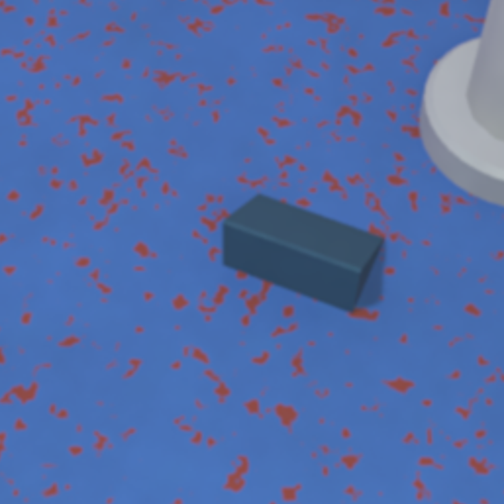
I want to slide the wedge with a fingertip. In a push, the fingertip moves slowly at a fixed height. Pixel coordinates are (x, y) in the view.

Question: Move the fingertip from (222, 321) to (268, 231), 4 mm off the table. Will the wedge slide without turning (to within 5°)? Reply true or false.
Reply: false

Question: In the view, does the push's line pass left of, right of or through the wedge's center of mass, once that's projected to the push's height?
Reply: Left of it

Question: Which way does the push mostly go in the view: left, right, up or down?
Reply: up
